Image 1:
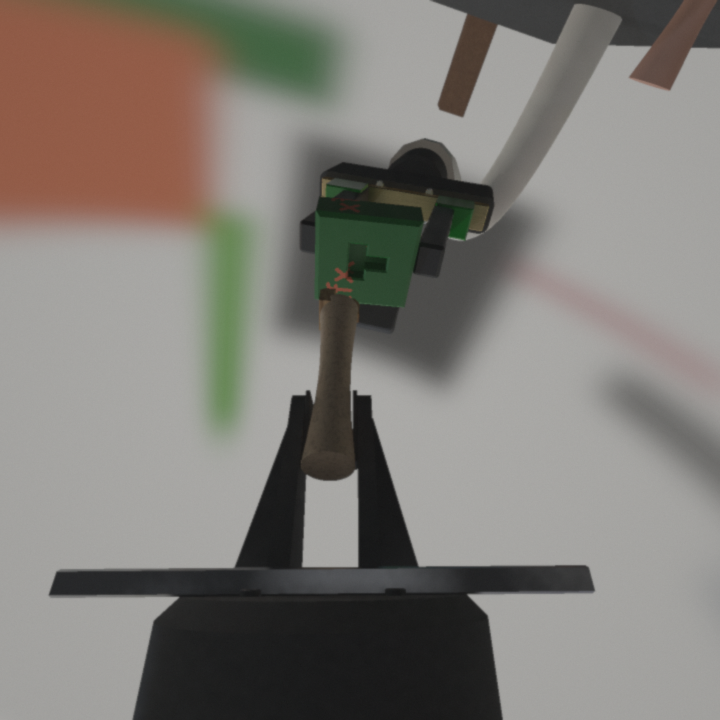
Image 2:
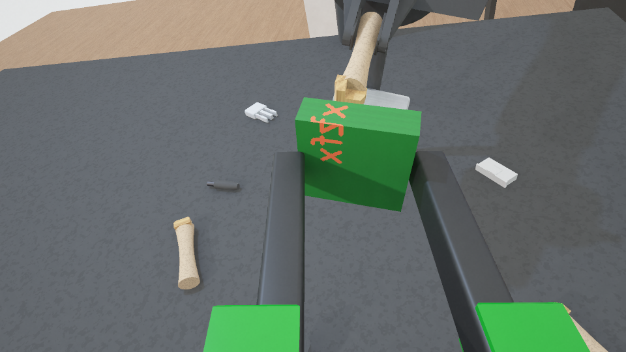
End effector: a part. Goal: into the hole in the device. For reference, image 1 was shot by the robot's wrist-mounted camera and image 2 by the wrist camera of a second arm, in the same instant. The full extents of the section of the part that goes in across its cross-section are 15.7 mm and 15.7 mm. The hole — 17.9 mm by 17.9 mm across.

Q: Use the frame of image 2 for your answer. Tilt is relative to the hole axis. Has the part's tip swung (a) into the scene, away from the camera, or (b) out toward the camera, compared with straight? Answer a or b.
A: a
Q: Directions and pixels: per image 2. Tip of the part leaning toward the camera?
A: No
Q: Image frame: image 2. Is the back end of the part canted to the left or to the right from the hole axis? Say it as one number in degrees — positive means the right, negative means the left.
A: +1
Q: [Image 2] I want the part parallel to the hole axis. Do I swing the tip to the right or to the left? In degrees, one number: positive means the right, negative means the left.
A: +1
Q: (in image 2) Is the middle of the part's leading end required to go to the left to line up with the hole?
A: no
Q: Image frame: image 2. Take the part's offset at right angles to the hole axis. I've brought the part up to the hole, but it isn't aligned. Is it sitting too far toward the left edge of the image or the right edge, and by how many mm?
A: The left edge, 11.1 mm
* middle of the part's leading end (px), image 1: (340, 300)
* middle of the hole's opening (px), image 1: (367, 263)
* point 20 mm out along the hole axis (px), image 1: (367, 288)
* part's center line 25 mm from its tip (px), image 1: (336, 344)
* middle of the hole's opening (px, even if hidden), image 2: (361, 146)
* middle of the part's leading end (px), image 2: (348, 101)
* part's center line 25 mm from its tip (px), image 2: (356, 72)
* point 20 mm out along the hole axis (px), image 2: (367, 117)
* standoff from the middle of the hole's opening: 0.0296 m
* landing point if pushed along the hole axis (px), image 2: (336, 141)
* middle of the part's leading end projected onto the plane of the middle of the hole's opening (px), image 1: (343, 262)
